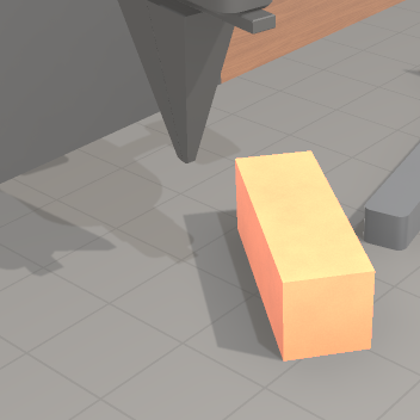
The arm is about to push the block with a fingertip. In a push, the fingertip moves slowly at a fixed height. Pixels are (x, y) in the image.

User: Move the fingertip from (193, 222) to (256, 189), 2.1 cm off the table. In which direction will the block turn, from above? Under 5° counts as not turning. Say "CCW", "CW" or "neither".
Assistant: CW
